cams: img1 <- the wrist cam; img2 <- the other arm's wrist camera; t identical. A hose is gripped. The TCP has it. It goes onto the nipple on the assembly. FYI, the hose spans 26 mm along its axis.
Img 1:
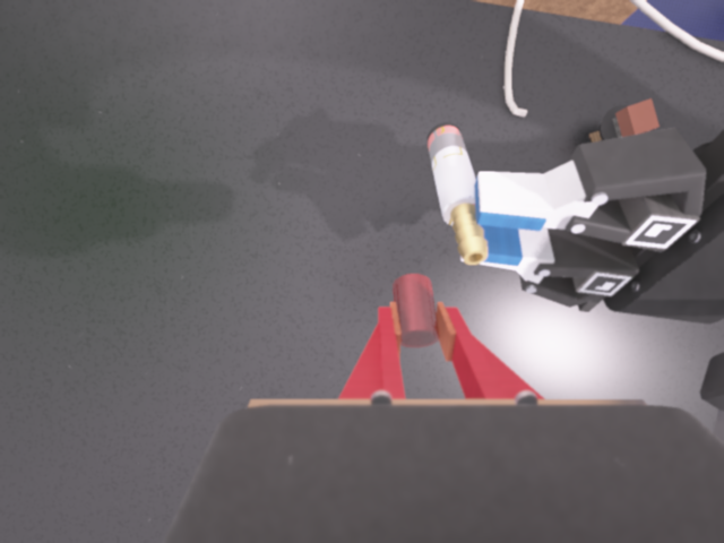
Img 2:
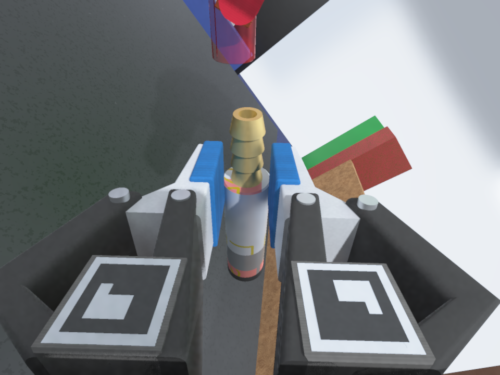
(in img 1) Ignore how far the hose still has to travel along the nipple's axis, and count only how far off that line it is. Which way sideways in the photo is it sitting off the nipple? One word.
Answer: left
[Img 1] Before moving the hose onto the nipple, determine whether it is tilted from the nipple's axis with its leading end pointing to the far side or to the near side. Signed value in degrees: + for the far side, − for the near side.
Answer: 0
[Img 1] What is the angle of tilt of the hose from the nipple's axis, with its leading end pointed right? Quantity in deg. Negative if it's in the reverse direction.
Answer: 0
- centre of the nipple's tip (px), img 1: (475, 257)
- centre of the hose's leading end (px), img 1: (411, 284)
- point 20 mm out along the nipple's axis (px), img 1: (485, 297)
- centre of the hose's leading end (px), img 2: (233, 57)
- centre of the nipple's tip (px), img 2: (247, 113)
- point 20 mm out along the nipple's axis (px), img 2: (248, 49)
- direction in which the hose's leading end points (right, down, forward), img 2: [-0.02, 0.74, 0.67]
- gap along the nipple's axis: 9.5 mm
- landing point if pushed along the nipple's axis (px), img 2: (234, 82)
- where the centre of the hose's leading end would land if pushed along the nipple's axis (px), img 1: (409, 266)
